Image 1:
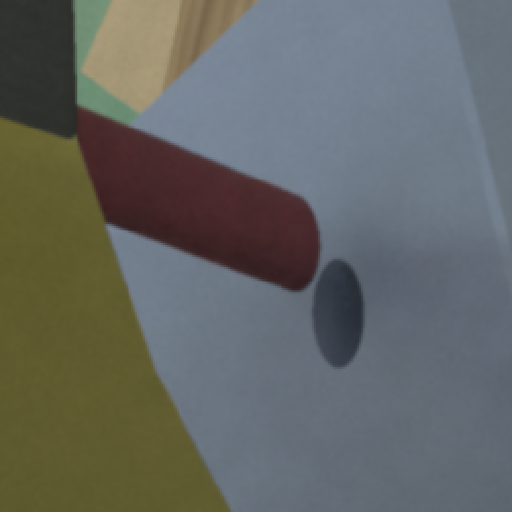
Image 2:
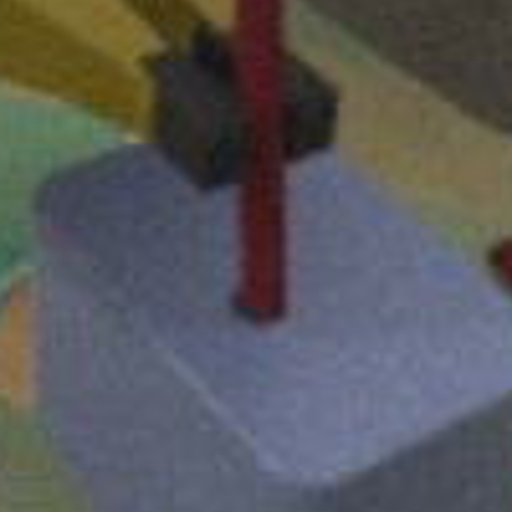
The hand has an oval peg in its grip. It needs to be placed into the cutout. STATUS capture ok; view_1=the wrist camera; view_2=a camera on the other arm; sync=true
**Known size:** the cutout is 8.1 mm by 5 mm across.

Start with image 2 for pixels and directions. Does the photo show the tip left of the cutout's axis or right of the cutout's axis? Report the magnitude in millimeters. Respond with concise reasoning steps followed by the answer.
Tip at (264, 304), cutout at (251, 307)
Gap along the axis ≈ 3.8 mm
Pushed straight in, it lands at (262, 326)
Its miss has a component of 12.3 px right
Scale that way ≈ 7.38 px/mm
Offset = 12.3 / 7.38 = 1.7 mm
Answer: Right, 1.7 mm
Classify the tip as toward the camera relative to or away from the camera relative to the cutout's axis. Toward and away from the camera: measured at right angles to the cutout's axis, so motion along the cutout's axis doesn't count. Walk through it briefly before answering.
Image 2: tip at (264, 304), cutout at (251, 307)
Image 1: tip at (293, 242), cutout at (337, 312)
Let g be the gap along the axis, d the offset away from image 2's camera, and s the offset to the right in image 2
s ≈ 1.7 mm
In image 2 it looks 0.5 mm out along the axis: 0.75 g + 0.66 d = 0.5
In image 1 it looks -3.5 mm across the axis (down is positive): 1.0 d + 0.04 s = -3.5
Solving: g = 3.8 mm, d = -3.6 mm
Answer: Toward
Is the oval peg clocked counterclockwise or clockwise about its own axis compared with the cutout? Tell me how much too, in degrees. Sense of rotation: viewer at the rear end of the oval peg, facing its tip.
Counterclockwise, 5 degrees
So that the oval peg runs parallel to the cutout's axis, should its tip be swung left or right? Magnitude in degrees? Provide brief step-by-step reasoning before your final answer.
Tip at (264, 304)
30 mm back along its center line: (260, 124)
If it were straight, that would be at (274, 121)
The difference has a component of 13.8 px left
At about 7.96 px/mm, that's 13.8 / 7.96 = 1.7 mm
Its rear end leans asin(1.7 / 30) = 3° that way, so its tip points right
Answer: Left, 3 degrees
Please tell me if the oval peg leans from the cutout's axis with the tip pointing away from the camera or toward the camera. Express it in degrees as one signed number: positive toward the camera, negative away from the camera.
-1
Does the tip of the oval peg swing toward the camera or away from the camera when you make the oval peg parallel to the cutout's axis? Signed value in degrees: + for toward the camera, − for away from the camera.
+1
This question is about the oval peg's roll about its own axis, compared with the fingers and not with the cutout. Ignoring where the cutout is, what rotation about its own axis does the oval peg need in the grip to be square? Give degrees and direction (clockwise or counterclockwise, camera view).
4° clockwise
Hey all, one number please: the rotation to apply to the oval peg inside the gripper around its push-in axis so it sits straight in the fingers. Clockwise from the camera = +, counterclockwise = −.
4°
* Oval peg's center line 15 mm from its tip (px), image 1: (114, 172)
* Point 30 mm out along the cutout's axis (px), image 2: (261, 128)
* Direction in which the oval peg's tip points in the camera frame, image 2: [0.02, 0.86, 0.50]
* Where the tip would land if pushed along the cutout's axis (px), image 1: (337, 257)
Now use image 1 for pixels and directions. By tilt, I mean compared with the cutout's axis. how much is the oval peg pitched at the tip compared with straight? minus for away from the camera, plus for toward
-3°
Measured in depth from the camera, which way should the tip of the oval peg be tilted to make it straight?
Toward the camera
